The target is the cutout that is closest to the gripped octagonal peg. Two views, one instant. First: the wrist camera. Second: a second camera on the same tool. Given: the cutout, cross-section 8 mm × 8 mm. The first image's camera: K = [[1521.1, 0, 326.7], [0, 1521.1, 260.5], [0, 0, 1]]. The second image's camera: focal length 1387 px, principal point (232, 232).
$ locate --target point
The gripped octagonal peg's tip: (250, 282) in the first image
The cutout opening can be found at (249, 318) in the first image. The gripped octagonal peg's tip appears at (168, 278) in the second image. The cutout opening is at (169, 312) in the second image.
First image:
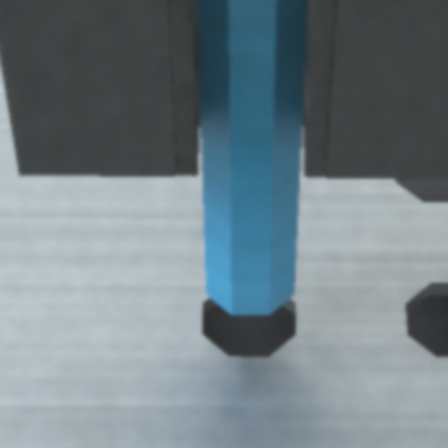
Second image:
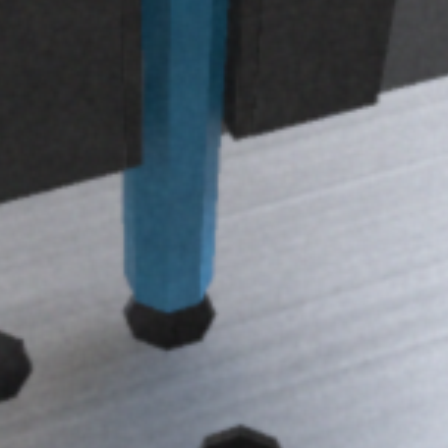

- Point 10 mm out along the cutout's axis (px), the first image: (249, 241)
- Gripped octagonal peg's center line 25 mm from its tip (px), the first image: (252, 55)
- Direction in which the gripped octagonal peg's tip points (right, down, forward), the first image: [-0.04, 0.63, 0.77]
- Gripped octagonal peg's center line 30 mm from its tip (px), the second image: (172, 22)
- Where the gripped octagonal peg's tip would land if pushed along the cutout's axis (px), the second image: (168, 312)
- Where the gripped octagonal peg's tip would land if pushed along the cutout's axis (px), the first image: (250, 318)
